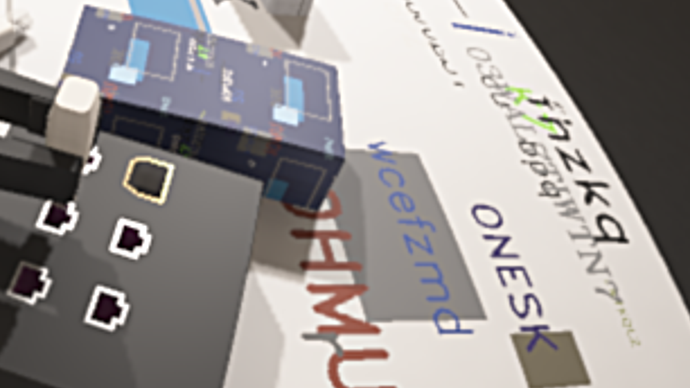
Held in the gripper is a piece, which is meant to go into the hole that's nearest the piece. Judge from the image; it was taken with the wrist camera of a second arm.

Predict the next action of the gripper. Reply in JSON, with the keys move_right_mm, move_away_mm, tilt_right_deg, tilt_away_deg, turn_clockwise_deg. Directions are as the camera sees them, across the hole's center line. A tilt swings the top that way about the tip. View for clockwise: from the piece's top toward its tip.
{"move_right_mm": -0.1, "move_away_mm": 0.1, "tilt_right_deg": 0, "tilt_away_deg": 0, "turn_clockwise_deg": 0}
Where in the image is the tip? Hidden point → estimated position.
(59, 193)
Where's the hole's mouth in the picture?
(55, 215)
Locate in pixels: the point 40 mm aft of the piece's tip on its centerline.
(75, 102)
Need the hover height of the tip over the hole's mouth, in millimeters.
10.9 mm
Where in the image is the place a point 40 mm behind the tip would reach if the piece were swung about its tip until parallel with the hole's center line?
(75, 102)
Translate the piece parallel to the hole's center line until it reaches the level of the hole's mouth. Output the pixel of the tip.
(56, 215)
